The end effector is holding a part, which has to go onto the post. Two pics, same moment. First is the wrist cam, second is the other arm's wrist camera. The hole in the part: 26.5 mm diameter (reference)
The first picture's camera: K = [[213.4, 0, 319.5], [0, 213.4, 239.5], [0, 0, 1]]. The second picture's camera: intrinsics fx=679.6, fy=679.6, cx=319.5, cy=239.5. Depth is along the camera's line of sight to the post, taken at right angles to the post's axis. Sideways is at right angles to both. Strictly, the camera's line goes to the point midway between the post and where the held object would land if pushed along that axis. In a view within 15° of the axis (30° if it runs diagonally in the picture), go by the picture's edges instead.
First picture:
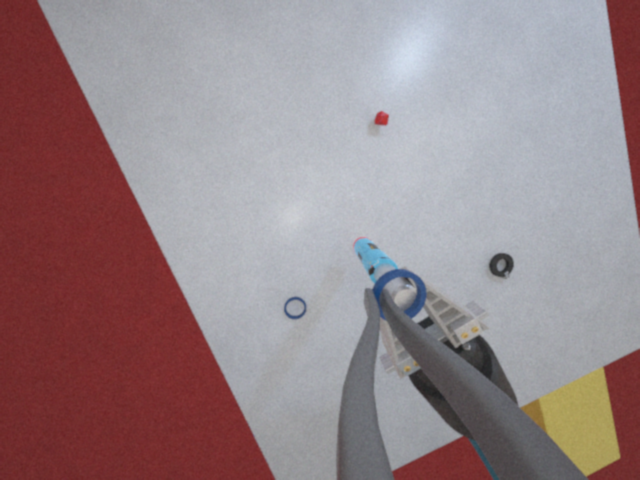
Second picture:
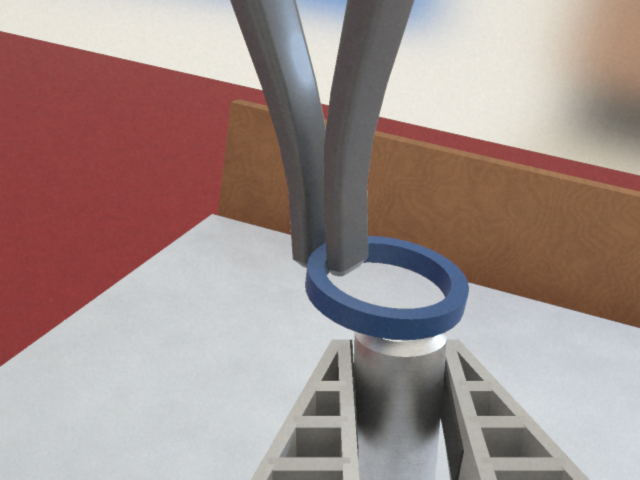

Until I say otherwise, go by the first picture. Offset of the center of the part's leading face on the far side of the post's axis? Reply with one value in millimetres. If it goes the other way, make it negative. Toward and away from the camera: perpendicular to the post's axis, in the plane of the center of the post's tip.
-8.4
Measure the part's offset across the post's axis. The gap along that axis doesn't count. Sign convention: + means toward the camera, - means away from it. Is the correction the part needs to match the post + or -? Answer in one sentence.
The correction is -.
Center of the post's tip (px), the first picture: (405, 299)
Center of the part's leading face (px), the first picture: (396, 294)
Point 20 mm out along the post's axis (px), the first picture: (419, 317)
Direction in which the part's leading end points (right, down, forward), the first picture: [-0.13, -0.20, 0.97]
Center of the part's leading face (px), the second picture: (384, 293)
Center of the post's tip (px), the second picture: (400, 323)
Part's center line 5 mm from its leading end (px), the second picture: (387, 273)
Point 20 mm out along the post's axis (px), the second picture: (405, 230)
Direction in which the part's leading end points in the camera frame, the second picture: [-0.11, 0.88, 0.45]
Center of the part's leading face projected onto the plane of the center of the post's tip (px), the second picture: (383, 304)
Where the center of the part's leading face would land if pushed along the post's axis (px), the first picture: (395, 292)
